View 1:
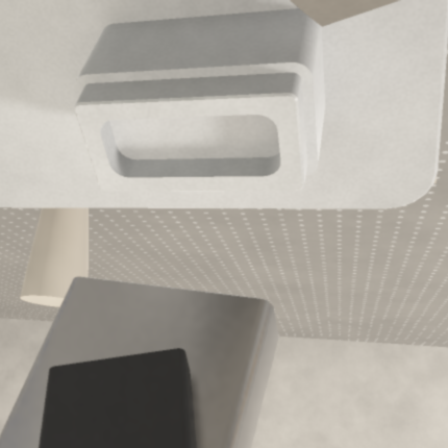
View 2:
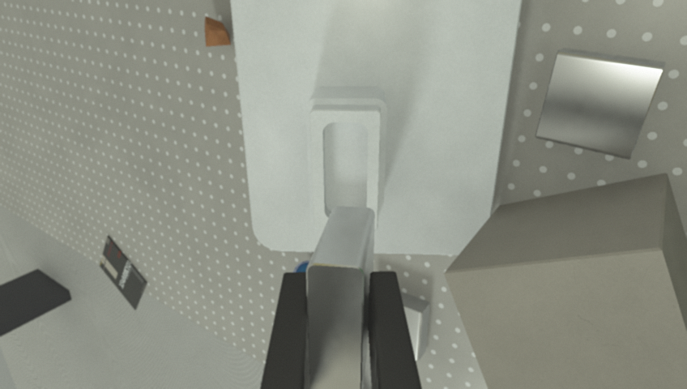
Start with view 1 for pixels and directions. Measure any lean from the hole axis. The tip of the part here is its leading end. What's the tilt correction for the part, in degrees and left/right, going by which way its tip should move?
4° left

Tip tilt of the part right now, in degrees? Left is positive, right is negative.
-4°

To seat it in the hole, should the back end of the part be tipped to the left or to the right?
right

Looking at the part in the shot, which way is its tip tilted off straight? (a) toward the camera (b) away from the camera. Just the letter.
a

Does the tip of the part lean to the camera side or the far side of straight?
It leans to the camera side, by 6°.

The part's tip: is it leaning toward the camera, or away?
toward

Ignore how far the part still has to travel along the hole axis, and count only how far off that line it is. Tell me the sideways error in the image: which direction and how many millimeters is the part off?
Right, 5.0 mm

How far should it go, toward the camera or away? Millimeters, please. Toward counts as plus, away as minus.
-6.0 mm

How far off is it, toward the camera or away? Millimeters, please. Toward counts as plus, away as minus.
+6.0 mm
